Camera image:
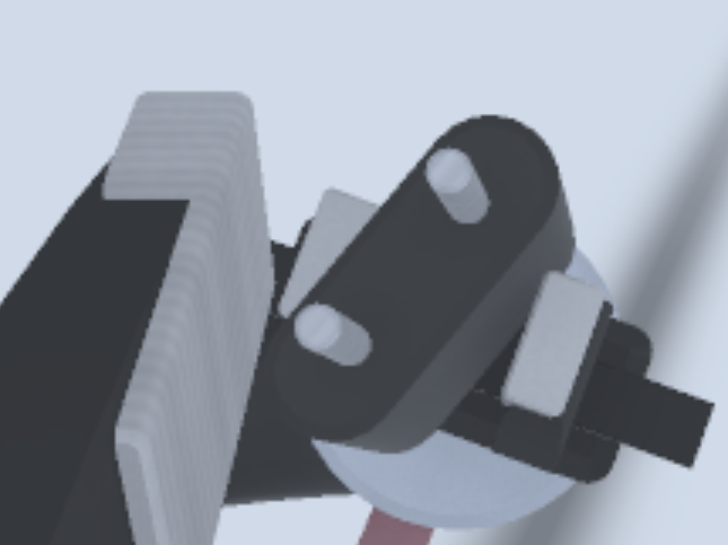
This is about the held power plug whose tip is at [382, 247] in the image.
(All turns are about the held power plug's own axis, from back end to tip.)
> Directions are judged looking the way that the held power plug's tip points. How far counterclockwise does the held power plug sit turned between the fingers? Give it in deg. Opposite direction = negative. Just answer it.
19
